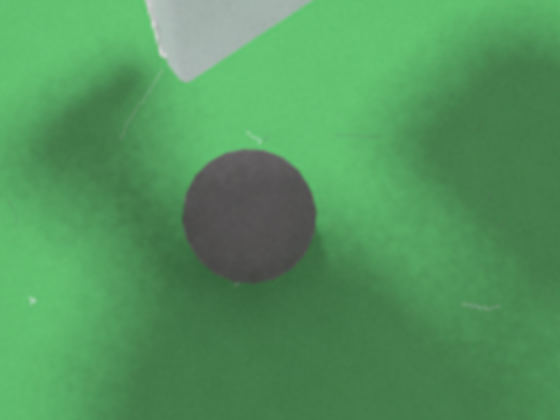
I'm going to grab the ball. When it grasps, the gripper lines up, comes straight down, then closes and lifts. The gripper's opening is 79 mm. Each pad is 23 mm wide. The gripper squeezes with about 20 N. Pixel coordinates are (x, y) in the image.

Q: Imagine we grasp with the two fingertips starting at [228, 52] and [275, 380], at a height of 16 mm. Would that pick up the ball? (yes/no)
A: yes
